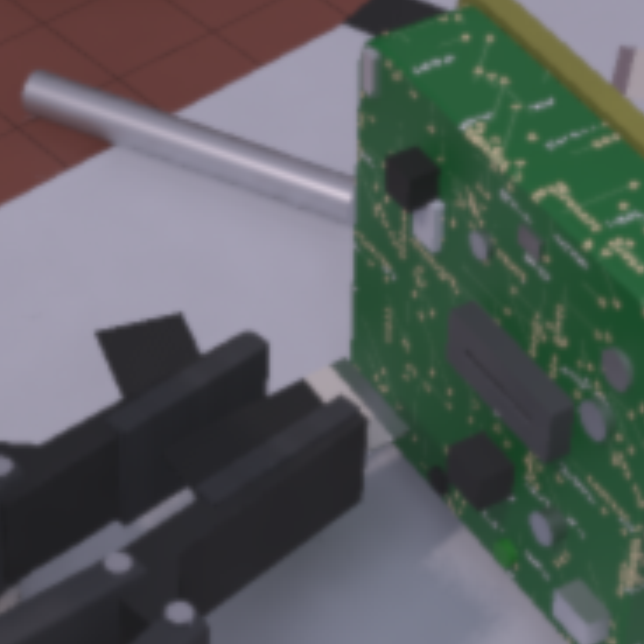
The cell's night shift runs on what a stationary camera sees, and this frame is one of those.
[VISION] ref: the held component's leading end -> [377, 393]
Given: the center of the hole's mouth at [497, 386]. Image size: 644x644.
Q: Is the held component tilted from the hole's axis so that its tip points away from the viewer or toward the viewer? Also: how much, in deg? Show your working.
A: If it were straight, the held component would be seen about 66° from end-on
It's seen about 60° from end-on
Its rear end leans 66 - 60 = 6° toward the viewer, so its tip points away from the viewer
Final answer: Away, 6°
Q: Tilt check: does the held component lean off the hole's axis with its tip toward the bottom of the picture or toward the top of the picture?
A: Up
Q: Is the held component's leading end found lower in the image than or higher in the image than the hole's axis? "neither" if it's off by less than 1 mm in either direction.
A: Higher
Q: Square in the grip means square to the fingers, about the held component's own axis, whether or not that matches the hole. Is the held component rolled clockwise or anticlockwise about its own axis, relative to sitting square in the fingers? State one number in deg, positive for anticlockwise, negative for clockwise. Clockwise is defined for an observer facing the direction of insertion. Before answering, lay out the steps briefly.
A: Across its tip, its midline runs from [345, 357] to [409, 430]
Square in the fingers, that would run from [344, 365] to [410, 423]
So it's rolled about 12° clockwise
Final answer: -12
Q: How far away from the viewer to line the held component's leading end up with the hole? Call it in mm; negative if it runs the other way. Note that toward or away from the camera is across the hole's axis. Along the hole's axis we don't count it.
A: -27.7
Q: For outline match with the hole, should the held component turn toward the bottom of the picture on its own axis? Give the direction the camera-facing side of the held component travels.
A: No
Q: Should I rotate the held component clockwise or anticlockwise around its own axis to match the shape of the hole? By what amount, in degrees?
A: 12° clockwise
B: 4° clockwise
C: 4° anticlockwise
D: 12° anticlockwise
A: D
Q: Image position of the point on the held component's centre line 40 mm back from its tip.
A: [203, 481]
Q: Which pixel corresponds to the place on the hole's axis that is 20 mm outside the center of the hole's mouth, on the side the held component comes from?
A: [401, 426]
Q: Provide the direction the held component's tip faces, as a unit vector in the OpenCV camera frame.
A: [0.79, -0.39, 0.48]
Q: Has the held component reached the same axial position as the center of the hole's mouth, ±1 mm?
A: No
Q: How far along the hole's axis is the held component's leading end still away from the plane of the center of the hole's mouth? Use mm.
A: 9.7 mm
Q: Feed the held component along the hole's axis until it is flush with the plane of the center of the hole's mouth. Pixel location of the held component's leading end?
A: [421, 375]
